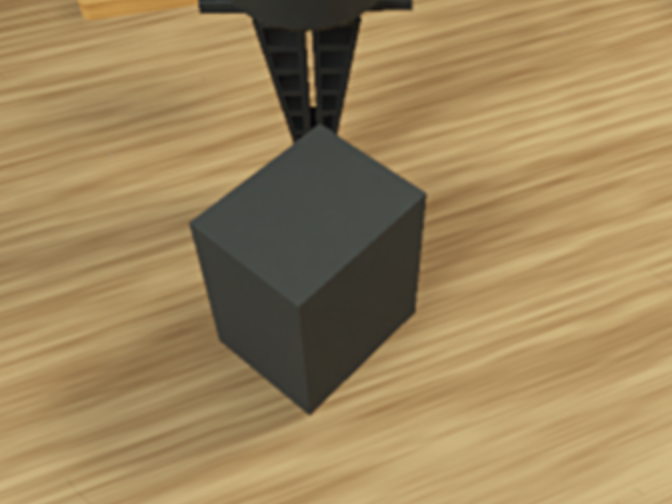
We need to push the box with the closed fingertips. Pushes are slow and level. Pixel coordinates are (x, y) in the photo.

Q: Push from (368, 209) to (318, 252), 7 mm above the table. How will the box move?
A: It slides, and turns counterclockwise by about 25° (seen from above).
